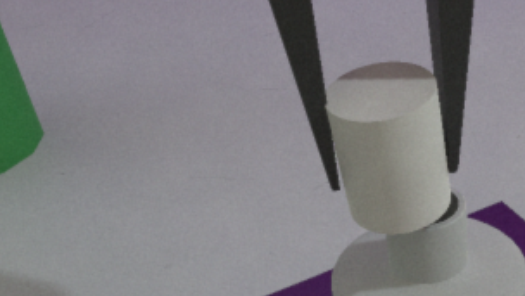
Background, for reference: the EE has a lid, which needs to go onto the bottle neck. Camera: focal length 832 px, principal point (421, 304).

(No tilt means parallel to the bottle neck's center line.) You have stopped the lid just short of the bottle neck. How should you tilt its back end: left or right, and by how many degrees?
Right, 4.2°
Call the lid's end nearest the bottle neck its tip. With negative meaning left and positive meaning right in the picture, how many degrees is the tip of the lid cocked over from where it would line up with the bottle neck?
4.2°
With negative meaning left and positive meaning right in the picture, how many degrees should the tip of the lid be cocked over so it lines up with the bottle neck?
-4.2°
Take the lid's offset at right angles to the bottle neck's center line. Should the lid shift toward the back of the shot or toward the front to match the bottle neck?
Toward the back
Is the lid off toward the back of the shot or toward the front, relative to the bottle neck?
Toward the front
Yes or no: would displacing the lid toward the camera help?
No
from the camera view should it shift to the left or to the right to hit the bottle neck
to the right
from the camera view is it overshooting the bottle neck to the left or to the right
to the left
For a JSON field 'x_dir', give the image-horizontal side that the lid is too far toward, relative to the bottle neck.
left
